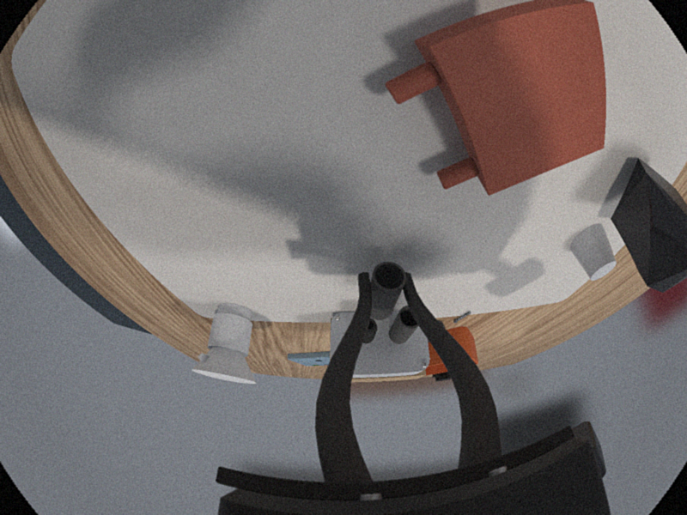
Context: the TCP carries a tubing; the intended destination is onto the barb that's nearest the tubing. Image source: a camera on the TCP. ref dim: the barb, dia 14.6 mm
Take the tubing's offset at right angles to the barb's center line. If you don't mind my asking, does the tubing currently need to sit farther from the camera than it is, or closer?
closer
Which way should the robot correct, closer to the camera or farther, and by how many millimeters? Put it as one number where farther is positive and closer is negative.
-4.1 mm
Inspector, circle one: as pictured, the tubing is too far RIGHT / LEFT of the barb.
Right
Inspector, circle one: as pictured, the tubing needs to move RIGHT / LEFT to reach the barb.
Left
